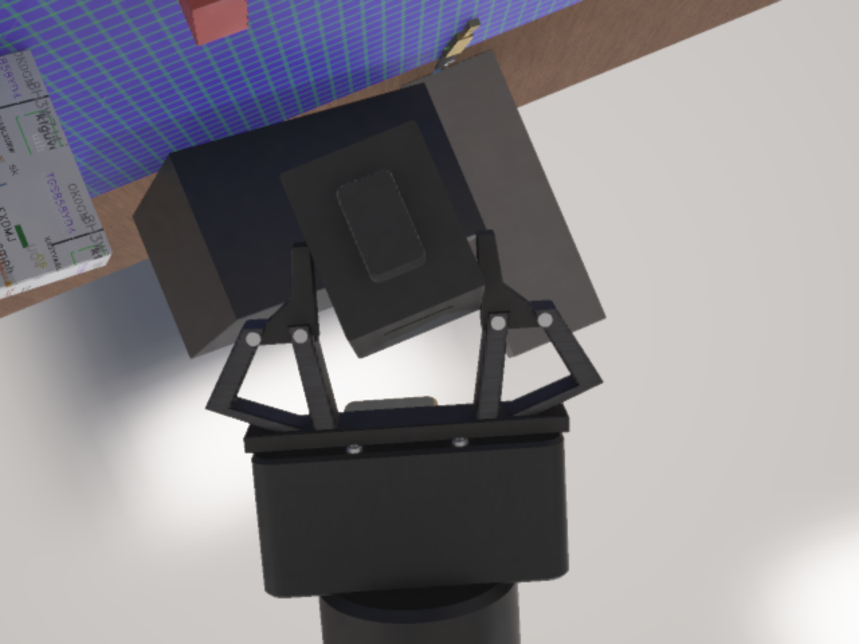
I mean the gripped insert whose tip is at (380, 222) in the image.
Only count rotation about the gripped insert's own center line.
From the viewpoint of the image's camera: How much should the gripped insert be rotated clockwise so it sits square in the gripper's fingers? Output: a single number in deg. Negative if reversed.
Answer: 19.0
